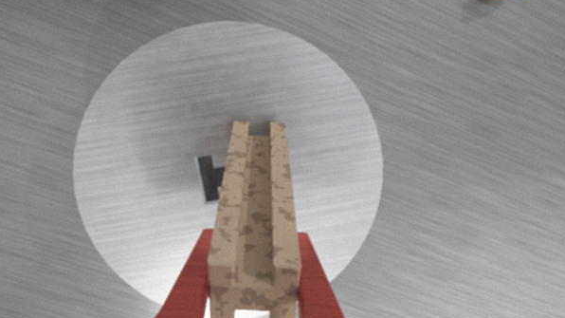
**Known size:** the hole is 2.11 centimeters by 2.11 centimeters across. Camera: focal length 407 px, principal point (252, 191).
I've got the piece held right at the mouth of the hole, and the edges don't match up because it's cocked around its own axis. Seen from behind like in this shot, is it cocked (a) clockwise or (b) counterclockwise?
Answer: a

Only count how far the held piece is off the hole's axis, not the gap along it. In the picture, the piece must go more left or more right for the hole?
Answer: More left

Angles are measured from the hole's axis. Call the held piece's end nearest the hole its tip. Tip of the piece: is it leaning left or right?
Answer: Right.

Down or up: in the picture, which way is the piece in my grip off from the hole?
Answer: up

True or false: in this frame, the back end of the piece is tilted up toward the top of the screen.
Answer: False

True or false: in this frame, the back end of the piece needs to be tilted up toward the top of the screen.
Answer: True
